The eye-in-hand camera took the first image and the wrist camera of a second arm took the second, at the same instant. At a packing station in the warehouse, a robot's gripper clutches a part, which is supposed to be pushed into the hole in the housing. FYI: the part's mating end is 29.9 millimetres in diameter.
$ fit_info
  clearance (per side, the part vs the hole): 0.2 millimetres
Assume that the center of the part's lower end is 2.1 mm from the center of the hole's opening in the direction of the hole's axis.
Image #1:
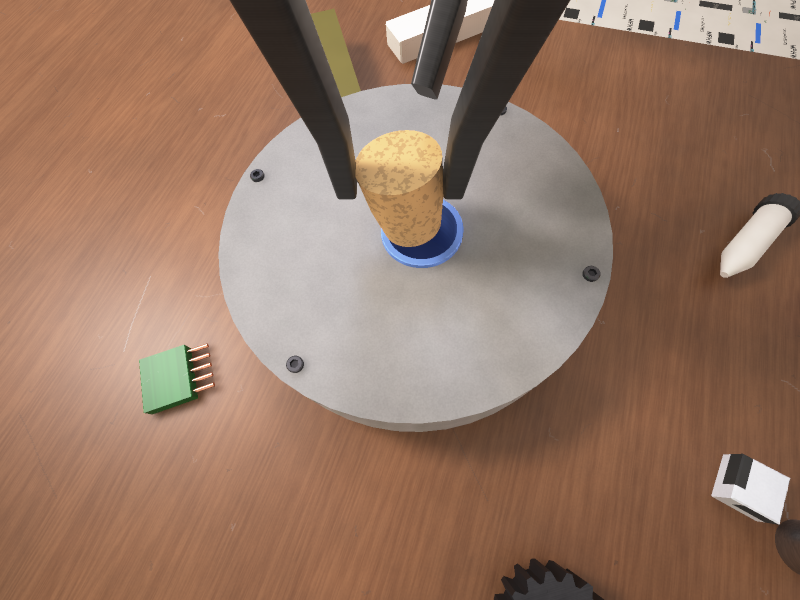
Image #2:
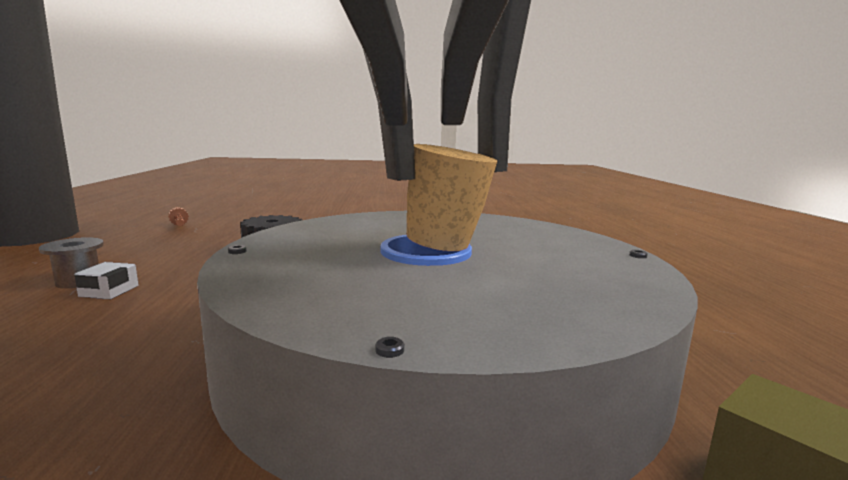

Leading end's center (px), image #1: (412, 223)
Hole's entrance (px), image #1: (421, 228)
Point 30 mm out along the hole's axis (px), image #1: (421, 182)
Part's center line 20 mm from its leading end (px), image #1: (404, 189)
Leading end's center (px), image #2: (437, 239)
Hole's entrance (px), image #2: (426, 244)
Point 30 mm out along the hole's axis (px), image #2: (428, 168)
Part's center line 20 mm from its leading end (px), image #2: (447, 190)
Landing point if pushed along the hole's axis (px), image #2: (437, 244)
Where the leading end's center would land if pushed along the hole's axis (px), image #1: (412, 225)
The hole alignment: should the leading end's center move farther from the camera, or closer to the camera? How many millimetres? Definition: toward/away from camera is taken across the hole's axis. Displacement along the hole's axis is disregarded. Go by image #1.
1 mm closer
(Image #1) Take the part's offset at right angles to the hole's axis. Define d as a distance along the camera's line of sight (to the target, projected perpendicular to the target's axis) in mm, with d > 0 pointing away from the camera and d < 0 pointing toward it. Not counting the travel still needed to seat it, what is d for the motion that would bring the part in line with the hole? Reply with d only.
-1
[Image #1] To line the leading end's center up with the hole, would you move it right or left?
Right
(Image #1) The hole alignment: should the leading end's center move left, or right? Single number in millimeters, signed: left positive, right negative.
-4
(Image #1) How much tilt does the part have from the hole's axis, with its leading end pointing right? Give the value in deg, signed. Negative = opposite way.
7
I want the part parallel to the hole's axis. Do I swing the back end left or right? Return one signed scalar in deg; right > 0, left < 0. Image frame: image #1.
7
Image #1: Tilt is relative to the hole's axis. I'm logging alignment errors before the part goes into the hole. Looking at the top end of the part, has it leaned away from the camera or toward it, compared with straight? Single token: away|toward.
away
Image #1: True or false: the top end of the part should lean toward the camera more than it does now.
True
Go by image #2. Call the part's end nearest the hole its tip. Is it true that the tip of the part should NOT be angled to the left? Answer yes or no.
yes
